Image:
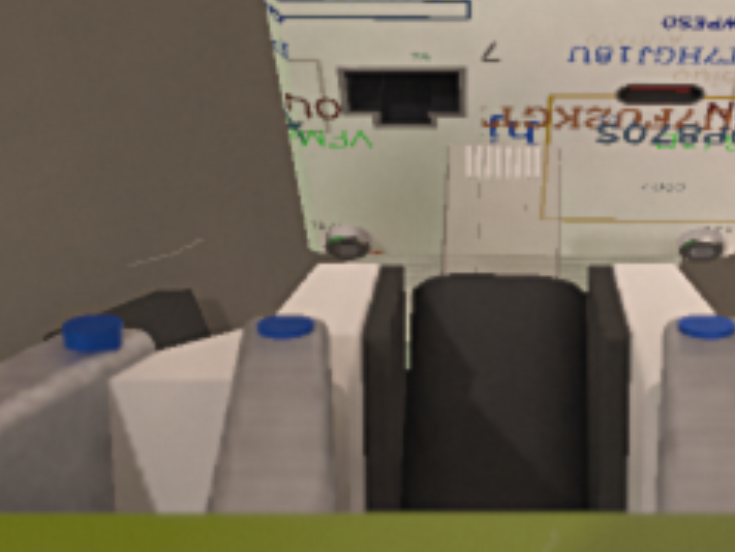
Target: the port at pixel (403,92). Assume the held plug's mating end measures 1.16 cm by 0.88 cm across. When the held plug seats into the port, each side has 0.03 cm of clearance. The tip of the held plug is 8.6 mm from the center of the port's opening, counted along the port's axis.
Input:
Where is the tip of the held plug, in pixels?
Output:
[503, 155]
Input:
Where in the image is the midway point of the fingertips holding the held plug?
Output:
[496, 377]
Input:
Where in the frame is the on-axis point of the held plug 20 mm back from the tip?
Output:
[498, 340]
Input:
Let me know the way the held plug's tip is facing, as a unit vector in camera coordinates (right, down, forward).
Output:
[0.03, -0.91, 0.42]
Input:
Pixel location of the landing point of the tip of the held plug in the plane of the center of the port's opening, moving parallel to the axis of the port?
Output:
[503, 91]
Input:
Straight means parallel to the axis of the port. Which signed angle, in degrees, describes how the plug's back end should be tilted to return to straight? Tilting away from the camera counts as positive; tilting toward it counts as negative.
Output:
-11°
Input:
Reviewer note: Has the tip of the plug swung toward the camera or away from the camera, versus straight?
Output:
The tip has swung 11° toward the camera.
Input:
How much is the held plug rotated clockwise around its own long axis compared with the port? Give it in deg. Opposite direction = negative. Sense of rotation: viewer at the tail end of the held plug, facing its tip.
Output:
-1
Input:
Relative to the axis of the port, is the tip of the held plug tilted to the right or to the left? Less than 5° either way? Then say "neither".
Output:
neither
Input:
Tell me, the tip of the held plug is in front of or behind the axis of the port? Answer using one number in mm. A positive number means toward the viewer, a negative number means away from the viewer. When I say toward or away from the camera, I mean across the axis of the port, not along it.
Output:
0.6
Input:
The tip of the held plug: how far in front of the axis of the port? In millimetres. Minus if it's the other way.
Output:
0.6
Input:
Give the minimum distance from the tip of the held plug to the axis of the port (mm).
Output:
10.8
